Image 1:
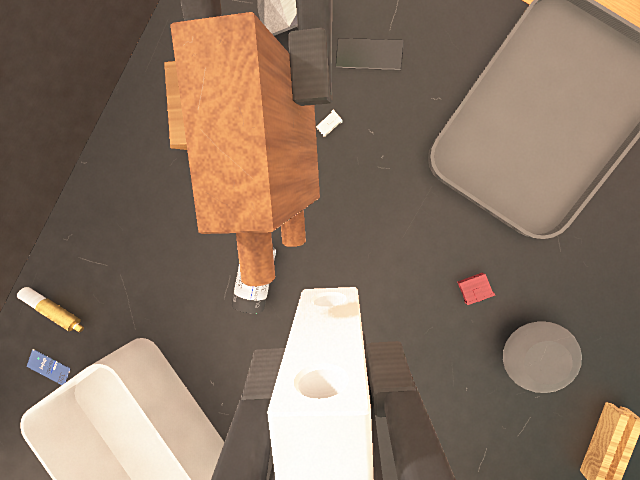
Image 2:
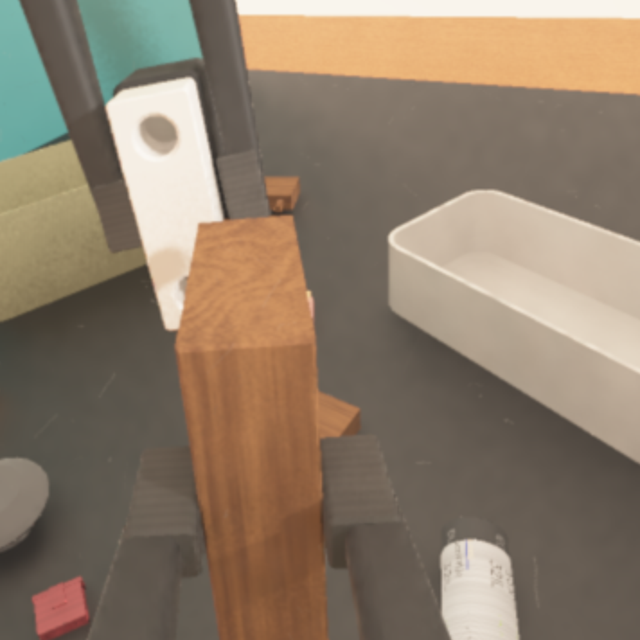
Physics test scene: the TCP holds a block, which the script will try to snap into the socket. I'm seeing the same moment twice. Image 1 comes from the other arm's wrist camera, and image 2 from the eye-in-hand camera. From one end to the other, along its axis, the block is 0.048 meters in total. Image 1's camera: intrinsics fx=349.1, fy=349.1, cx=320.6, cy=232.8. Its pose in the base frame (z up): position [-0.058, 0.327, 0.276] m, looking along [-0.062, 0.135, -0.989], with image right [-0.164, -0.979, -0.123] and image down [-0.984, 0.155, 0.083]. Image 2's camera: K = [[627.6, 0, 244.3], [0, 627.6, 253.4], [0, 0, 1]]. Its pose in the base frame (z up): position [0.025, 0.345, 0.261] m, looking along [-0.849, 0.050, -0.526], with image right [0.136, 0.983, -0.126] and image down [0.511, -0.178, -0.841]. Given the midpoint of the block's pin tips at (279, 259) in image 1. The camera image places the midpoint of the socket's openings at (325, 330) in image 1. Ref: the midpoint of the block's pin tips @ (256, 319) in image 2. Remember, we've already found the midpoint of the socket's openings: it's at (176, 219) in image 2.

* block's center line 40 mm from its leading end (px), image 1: (265, 96)
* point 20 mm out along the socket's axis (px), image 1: (319, 239)
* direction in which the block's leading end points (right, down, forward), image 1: [0.06, 0.98, 0.21]
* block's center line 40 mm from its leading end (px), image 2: (261, 475)
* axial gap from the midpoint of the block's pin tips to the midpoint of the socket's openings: 10 mm
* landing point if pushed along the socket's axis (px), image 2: (255, 294)
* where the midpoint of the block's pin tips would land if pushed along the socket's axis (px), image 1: (283, 297)

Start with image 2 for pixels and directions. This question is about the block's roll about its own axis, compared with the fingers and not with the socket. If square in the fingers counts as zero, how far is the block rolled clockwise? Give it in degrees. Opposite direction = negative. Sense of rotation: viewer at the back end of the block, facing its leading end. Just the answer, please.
0

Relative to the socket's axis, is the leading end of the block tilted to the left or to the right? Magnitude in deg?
0 deg

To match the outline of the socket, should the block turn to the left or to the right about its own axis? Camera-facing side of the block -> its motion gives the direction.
left

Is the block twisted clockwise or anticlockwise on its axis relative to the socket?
clockwise

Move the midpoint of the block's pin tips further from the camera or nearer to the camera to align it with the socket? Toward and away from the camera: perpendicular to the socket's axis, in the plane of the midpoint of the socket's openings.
nearer

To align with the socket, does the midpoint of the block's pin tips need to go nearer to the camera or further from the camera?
nearer

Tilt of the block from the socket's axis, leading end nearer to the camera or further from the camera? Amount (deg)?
nearer, 1 deg

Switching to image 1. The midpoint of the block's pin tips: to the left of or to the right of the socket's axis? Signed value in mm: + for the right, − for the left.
-9
